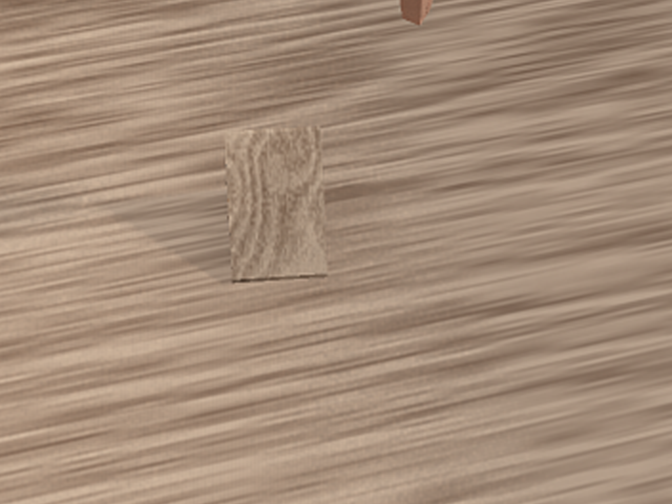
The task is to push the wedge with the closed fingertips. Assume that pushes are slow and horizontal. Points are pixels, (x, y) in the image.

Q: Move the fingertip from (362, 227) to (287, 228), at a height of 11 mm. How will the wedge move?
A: It slides, and turns clockwise by about 30° (seen from above).

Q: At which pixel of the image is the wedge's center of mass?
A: (274, 199)
